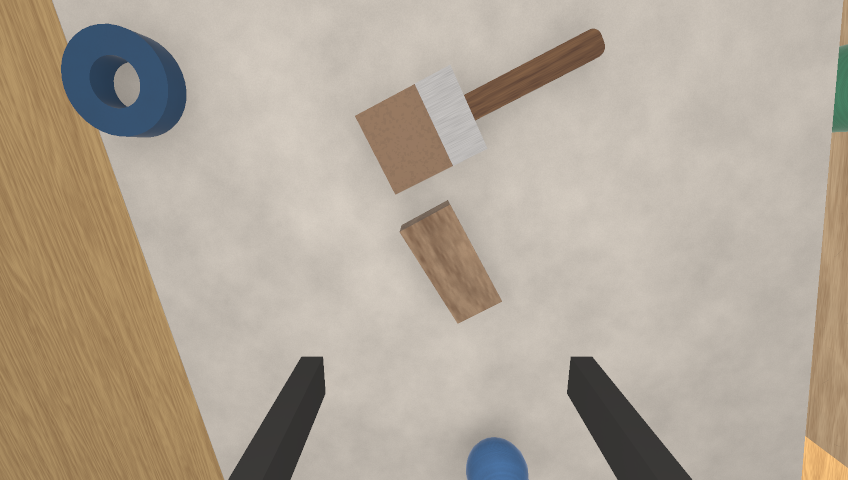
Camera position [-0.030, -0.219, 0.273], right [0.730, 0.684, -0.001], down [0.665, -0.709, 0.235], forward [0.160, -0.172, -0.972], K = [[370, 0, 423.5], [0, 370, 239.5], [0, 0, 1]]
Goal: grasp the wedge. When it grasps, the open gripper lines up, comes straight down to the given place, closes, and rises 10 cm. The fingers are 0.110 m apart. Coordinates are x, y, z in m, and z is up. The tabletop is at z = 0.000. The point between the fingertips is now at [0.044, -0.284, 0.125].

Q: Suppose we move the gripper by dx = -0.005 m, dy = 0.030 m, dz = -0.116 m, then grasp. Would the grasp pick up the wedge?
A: Yes
